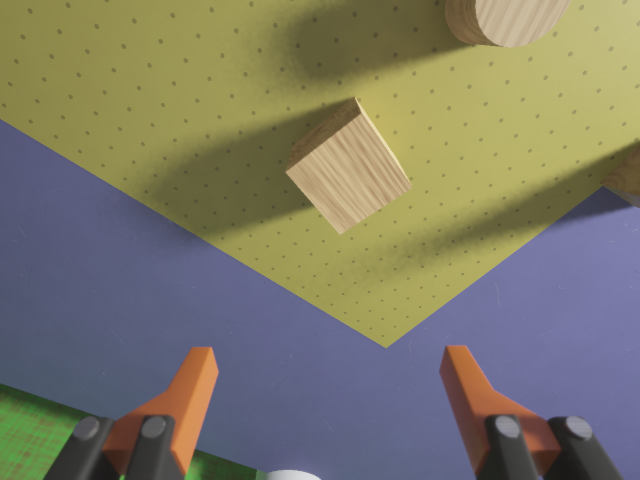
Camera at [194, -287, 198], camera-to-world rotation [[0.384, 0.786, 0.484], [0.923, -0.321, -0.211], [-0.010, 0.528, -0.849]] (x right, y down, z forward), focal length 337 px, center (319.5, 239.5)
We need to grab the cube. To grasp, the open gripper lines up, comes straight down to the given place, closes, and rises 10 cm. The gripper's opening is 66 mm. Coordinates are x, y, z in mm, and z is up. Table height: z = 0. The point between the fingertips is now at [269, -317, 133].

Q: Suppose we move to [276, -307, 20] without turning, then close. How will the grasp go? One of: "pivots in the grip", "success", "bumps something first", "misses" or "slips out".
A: slips out
